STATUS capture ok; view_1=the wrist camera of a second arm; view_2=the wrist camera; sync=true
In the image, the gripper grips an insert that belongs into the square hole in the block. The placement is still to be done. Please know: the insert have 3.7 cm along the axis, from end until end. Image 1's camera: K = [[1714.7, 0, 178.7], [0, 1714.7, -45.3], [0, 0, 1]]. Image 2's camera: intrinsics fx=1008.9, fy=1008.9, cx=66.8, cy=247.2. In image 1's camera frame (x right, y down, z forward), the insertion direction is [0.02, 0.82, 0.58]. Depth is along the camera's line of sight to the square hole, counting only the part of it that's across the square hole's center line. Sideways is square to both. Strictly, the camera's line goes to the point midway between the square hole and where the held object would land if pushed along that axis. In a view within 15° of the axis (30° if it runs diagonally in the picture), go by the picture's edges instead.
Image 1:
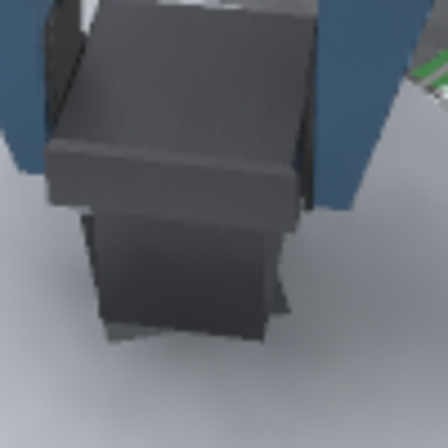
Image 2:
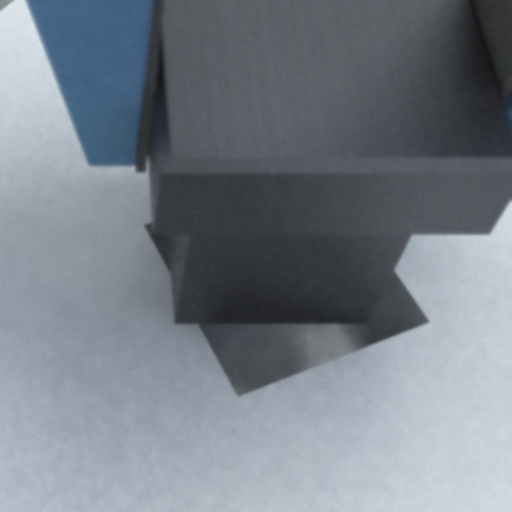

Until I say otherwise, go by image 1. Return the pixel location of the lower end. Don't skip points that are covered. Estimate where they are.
(196, 271)
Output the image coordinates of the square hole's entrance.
(181, 261)
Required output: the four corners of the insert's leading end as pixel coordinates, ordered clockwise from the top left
(134, 206), (286, 224), (263, 342), (99, 320)
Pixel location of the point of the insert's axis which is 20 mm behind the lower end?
(194, 170)
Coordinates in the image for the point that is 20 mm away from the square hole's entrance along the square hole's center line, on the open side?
(179, 161)
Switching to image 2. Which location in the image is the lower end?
(260, 243)
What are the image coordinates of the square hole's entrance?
(282, 272)
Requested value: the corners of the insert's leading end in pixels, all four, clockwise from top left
(163, 171), (338, 171), (367, 324), (174, 324)
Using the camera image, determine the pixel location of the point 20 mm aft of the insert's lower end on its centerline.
(288, 144)
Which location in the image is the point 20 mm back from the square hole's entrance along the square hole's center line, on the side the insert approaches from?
(314, 176)
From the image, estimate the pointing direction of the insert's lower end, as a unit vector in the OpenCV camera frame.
[0.00, 0.55, 0.83]
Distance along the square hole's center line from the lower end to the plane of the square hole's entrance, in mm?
1.7 mm
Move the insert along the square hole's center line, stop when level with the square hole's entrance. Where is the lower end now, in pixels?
(258, 251)
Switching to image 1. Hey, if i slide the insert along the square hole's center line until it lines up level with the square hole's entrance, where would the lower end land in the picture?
(196, 279)
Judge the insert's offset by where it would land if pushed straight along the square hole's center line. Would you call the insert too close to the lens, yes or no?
Yes
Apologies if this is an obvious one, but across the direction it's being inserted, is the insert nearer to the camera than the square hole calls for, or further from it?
nearer
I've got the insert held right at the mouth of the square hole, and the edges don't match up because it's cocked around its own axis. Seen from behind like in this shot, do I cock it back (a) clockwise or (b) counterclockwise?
b
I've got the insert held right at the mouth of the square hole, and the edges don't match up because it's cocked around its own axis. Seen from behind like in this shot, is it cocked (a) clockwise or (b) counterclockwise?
a
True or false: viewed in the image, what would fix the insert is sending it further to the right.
False
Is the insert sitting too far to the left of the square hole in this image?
No
